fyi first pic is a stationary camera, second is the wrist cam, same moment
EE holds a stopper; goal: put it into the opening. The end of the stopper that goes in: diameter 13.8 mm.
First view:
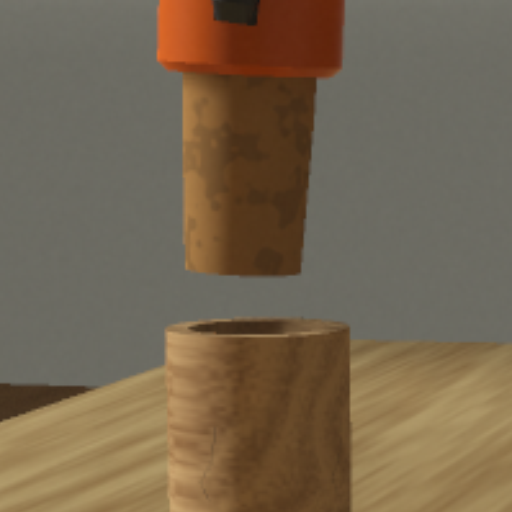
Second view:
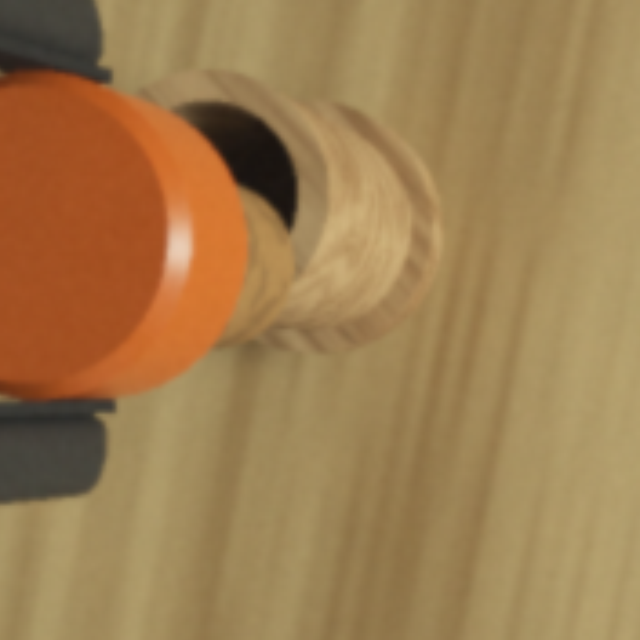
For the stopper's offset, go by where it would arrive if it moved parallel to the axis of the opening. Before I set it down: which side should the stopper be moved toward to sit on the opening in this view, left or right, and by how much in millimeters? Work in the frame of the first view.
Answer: Right, 1 millimeter
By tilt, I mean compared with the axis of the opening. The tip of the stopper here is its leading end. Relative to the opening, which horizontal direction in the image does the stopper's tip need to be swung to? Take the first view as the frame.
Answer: Right
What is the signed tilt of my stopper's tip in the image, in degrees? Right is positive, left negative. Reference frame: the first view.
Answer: -3°
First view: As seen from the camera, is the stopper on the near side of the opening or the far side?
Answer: far
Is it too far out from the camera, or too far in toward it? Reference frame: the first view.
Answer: Too far out from the camera, 6 mm.
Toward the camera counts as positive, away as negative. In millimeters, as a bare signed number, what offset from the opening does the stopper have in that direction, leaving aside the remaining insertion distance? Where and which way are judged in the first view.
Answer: -6
